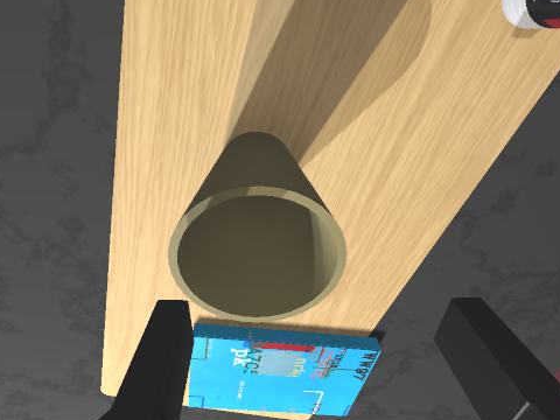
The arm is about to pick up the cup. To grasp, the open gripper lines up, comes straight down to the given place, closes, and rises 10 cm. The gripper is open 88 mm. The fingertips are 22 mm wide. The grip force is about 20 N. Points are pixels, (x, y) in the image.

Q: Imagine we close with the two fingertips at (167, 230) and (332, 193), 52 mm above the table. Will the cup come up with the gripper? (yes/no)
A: yes
